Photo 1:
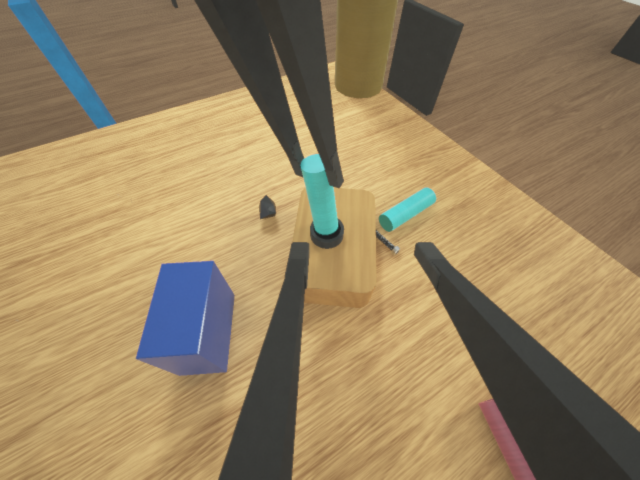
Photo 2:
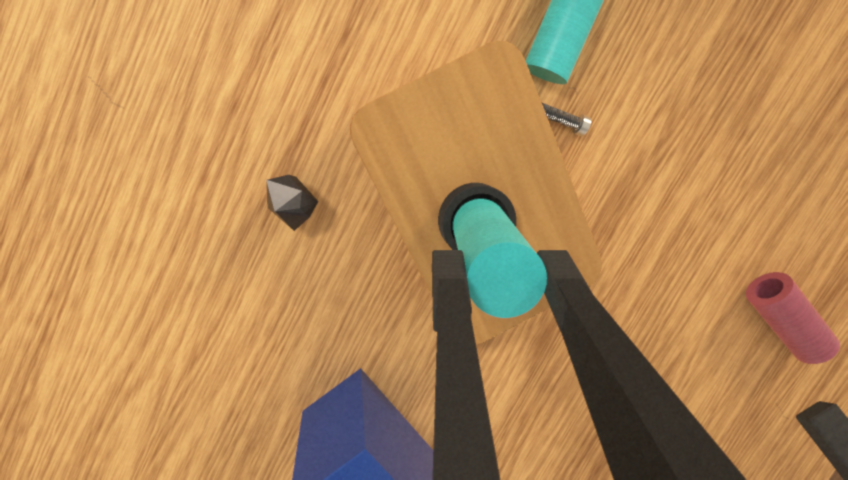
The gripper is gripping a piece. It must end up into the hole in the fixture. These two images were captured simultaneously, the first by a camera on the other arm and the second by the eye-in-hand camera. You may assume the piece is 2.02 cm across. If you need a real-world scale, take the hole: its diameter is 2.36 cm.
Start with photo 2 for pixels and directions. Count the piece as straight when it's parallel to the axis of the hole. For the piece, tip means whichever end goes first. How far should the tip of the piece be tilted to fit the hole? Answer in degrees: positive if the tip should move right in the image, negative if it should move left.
-9.0°
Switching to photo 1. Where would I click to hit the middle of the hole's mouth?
(327, 228)
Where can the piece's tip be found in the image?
(326, 225)
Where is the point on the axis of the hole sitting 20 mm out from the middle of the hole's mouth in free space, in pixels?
(327, 213)
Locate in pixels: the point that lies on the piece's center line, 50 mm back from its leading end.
(318, 179)
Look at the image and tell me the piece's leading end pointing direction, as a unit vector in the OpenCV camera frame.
[0.13, 0.61, 0.78]
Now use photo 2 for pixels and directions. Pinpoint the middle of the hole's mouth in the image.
(480, 223)
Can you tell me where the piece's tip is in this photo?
(479, 225)
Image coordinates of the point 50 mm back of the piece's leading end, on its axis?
(498, 264)
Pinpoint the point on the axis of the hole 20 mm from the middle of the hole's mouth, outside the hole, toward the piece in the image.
(495, 235)
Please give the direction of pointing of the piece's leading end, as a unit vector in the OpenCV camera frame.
[0.00, -0.26, 0.97]
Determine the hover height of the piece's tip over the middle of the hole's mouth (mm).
3.2 mm
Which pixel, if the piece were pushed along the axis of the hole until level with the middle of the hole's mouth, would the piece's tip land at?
(477, 223)
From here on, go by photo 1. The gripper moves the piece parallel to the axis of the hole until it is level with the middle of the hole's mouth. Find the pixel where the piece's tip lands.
(326, 227)
